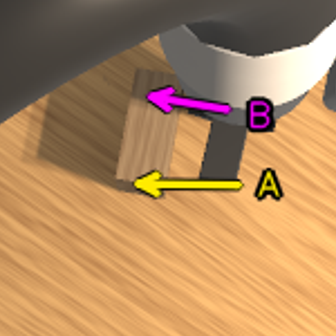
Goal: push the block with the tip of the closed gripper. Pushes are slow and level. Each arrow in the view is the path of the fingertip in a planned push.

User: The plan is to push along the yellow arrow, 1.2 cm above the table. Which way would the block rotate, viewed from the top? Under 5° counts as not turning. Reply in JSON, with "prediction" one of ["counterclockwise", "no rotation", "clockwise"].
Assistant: {"prediction": "clockwise"}
